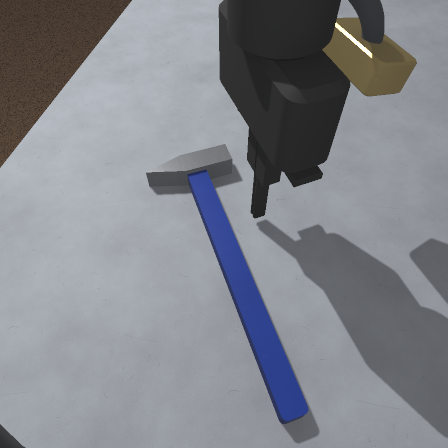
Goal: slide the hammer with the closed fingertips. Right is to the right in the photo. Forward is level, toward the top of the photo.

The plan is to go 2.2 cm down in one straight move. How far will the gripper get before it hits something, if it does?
About 1.0 cm
